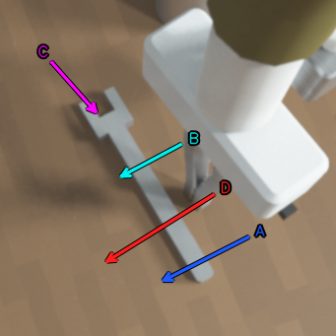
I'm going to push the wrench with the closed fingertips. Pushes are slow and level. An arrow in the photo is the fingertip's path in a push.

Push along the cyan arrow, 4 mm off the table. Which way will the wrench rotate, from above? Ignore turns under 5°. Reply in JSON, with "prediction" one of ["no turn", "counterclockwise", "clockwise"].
{"prediction": "counterclockwise"}

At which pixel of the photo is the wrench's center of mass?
(144, 177)

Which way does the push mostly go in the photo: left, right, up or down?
left

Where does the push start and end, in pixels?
From (181, 144) to (121, 176)
